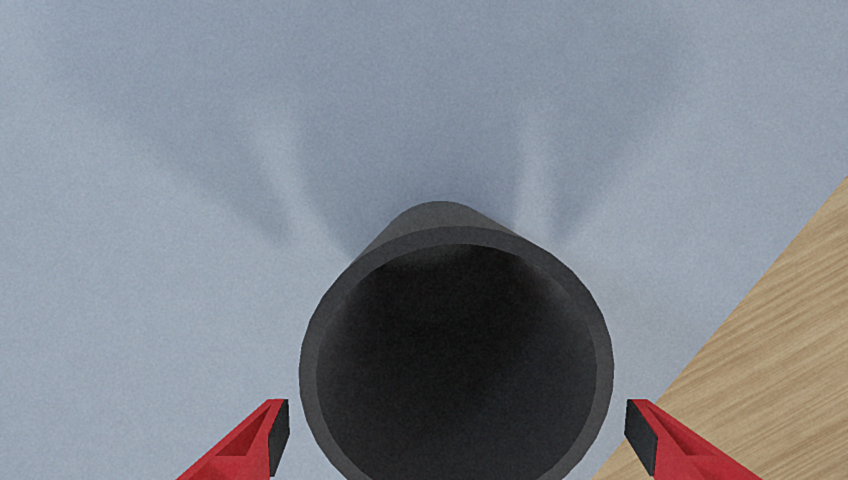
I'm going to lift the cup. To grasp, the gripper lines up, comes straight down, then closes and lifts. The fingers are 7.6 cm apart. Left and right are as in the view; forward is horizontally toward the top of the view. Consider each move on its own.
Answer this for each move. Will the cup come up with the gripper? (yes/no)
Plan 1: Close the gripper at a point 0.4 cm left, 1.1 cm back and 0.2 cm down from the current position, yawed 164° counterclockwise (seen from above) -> no
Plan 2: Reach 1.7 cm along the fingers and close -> yes
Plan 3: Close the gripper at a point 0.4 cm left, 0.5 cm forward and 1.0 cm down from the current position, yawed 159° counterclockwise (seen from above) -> yes
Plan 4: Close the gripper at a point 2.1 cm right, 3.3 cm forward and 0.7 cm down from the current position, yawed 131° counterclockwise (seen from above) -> no
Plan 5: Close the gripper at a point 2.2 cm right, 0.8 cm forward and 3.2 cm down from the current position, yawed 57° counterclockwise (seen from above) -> no
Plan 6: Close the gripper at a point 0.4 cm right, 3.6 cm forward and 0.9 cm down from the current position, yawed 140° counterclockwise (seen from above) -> no
